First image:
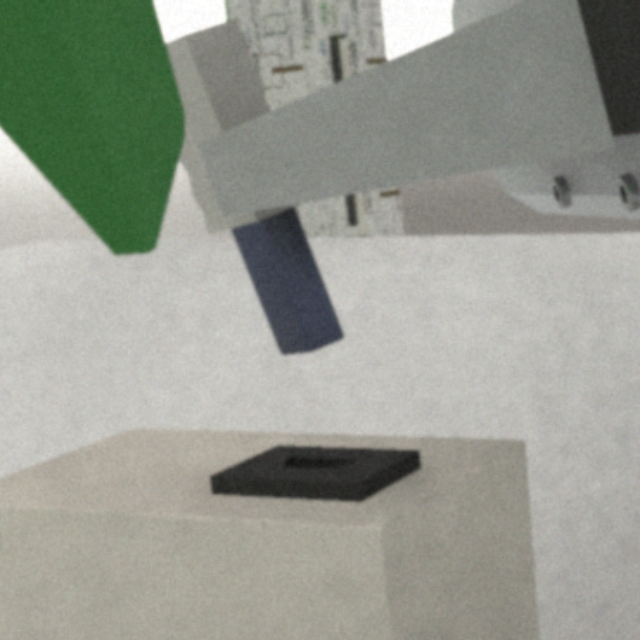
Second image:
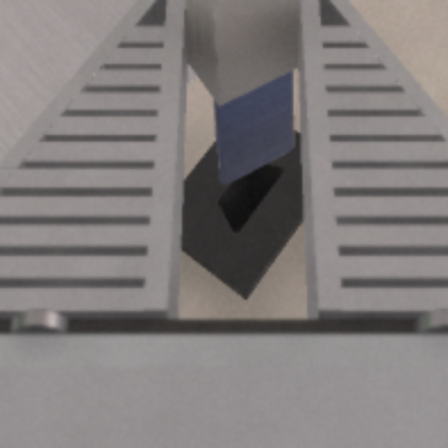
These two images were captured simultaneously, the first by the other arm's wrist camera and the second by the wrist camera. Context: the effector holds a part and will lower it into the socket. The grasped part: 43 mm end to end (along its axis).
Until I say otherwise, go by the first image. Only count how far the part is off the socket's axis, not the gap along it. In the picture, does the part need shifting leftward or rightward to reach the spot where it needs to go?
It needs shifting leftward.

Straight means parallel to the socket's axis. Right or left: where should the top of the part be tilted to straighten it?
right

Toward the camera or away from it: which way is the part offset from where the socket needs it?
Away

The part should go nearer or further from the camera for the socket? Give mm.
Nearer, 1.2 mm.
